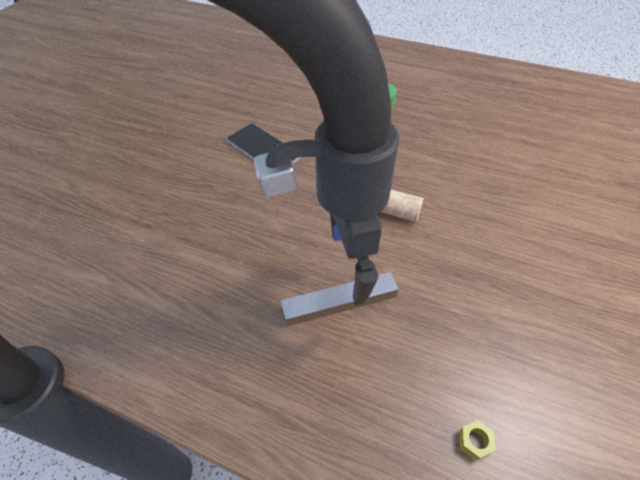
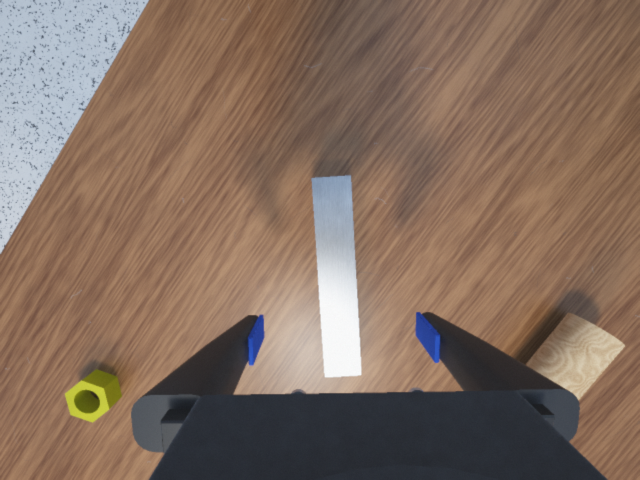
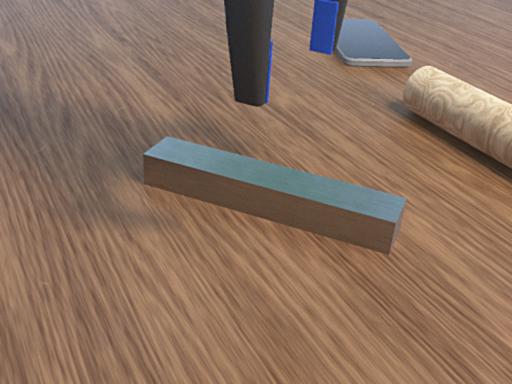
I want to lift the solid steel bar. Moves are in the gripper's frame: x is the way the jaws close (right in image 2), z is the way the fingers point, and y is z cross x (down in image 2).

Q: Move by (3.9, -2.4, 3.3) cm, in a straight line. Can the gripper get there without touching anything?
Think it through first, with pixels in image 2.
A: Path of the gripper's tip: (339, 324) to (397, 267)
Height above the table: 8.5 cm to 5.2 cm
Nothing is in the way.
Answer: Yes.

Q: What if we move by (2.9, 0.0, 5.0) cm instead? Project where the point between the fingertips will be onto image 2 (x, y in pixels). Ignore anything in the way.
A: (375, 295)

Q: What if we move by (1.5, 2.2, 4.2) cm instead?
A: (357, 330)

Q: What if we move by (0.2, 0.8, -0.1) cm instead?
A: (343, 340)

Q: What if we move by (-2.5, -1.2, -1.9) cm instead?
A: (290, 317)
